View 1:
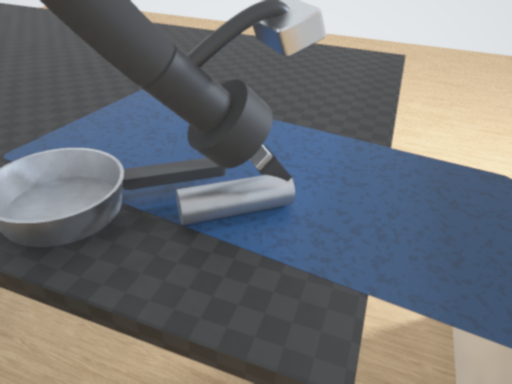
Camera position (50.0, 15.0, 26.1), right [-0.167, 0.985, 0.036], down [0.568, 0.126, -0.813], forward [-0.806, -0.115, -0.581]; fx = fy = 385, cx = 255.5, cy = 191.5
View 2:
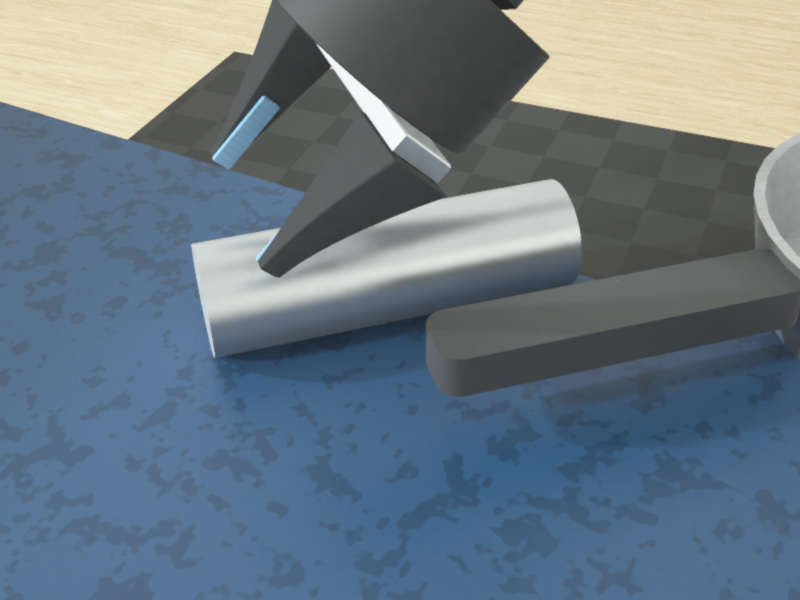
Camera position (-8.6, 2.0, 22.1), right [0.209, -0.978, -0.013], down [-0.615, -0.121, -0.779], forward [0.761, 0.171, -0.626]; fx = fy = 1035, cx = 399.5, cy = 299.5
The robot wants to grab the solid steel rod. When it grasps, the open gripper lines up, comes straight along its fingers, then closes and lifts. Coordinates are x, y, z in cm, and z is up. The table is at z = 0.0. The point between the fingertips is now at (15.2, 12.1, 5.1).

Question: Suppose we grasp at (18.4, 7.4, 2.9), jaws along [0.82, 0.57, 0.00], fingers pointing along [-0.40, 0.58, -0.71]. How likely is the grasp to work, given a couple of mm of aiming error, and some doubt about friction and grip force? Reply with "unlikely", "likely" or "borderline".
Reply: unlikely
